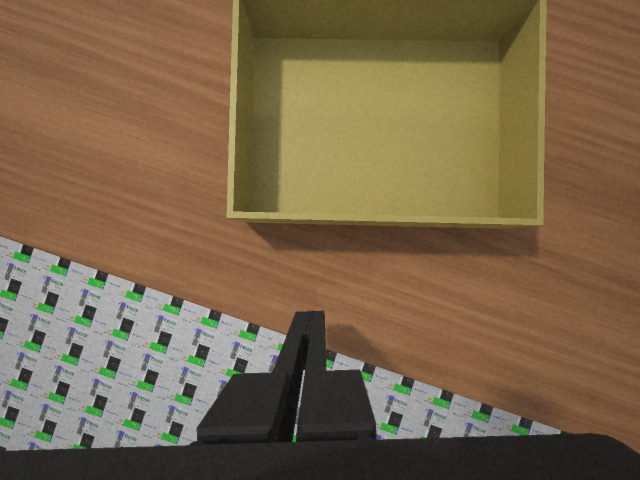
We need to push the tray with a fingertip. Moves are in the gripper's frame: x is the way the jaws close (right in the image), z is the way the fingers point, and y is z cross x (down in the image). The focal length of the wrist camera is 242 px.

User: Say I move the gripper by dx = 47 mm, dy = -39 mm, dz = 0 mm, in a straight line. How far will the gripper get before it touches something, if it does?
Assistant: All the way

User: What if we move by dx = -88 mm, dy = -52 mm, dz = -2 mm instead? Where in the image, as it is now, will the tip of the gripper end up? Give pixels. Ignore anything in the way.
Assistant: (173, 249)

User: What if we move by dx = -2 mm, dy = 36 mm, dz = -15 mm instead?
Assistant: (309, 393)

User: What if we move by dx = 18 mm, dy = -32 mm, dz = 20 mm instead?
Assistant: (334, 270)

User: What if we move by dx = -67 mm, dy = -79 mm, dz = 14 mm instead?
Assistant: (214, 211)

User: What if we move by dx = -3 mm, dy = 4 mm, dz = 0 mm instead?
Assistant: (306, 331)

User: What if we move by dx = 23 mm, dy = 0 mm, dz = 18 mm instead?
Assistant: (344, 315)
